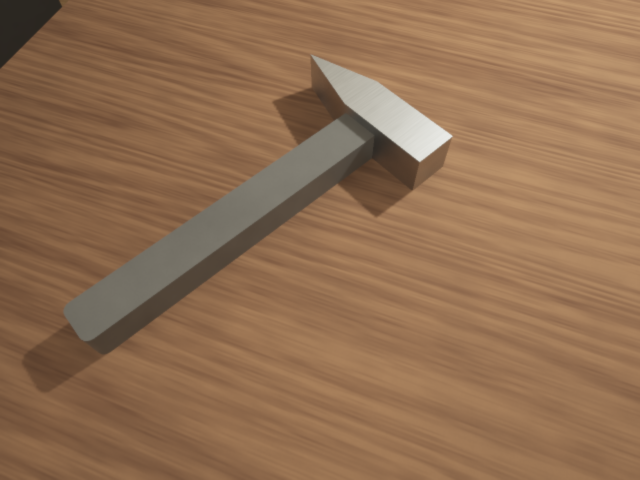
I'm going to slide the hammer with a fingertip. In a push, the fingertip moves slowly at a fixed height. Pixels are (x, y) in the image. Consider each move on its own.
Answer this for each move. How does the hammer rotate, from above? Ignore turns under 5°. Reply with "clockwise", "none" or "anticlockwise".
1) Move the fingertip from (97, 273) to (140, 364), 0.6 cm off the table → anticlockwise
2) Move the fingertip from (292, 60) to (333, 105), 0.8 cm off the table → none
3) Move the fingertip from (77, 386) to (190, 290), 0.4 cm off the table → none
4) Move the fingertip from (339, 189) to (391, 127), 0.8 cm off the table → anticlockwise
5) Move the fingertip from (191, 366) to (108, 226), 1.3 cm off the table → clockwise
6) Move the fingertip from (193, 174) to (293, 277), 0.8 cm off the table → anticlockwise
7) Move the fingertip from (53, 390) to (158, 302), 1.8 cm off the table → none
